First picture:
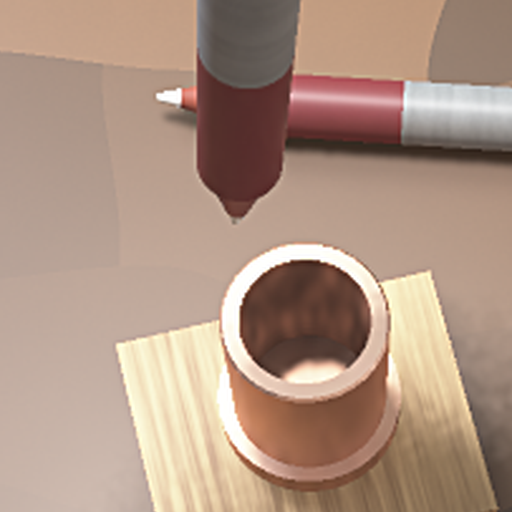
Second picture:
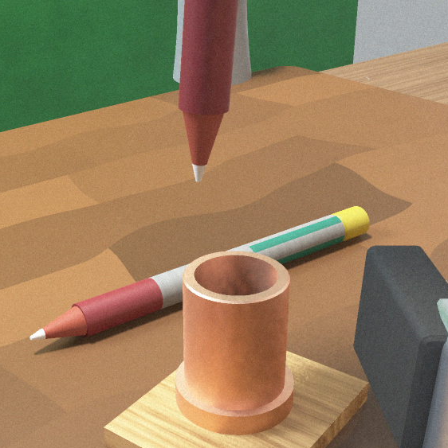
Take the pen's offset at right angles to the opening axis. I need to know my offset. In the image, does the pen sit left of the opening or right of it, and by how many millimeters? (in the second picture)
Left of it, 7.5 mm
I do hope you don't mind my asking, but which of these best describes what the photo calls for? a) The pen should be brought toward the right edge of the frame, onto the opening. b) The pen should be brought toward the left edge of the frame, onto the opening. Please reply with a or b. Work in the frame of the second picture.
a
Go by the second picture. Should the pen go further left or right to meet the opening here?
right
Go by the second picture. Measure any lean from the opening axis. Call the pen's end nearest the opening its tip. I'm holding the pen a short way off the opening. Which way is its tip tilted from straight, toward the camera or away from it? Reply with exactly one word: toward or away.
toward
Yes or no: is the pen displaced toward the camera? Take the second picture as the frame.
Yes
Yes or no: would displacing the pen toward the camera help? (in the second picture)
No
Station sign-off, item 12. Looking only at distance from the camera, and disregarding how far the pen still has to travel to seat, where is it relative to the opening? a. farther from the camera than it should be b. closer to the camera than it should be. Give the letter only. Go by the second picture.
b
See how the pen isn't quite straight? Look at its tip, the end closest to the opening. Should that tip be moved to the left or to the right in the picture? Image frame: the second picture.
Right
